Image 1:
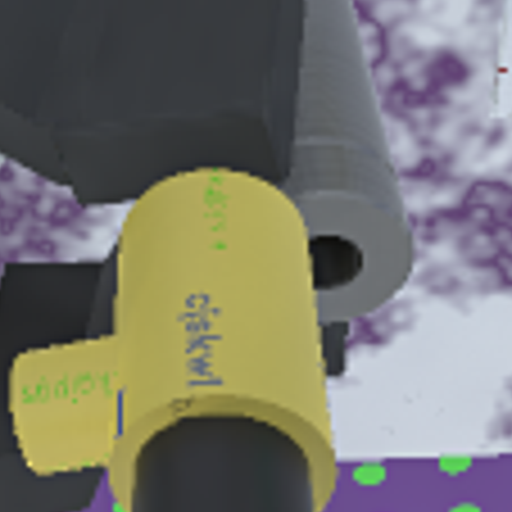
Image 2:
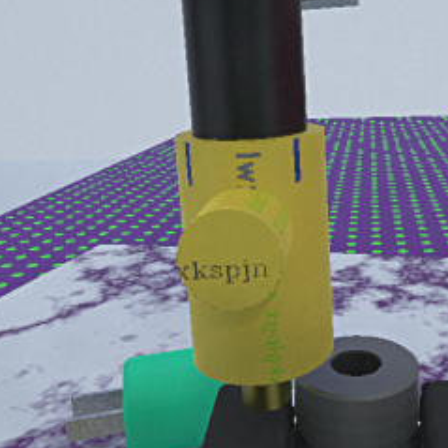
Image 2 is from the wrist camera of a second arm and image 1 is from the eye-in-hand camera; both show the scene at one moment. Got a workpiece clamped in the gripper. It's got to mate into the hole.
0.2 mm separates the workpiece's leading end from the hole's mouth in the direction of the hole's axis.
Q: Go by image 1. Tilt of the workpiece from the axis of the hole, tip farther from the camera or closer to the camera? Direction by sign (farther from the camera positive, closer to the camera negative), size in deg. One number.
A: 1.0
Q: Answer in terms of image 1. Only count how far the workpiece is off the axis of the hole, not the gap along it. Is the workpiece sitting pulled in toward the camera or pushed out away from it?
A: Pulled in toward the camera, 8.0 mm.
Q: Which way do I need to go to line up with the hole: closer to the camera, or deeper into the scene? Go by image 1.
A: Deeper into the scene.
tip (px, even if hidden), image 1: (211, 199)
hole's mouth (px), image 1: (325, 262)
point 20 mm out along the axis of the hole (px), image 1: (358, 458)
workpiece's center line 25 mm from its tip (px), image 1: (220, 446)
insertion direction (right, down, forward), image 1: [0.05, -0.57, 0.82]
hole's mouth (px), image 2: (356, 362)
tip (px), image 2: (268, 397)
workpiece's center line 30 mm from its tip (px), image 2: (248, 102)
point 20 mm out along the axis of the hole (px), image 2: (353, 189)
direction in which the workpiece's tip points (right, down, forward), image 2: [0.04, 0.98, 0.17]
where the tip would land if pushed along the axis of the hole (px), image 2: (268, 399)
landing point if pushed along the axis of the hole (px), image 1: (210, 197)
